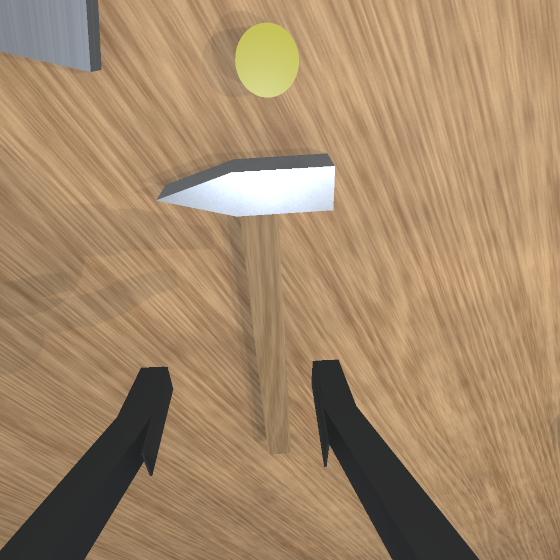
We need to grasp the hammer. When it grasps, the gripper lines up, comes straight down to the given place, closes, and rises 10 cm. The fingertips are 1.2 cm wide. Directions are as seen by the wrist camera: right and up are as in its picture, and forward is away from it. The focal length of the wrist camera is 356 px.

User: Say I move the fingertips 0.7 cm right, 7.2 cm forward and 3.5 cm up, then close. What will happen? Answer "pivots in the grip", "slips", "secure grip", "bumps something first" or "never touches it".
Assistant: never touches it
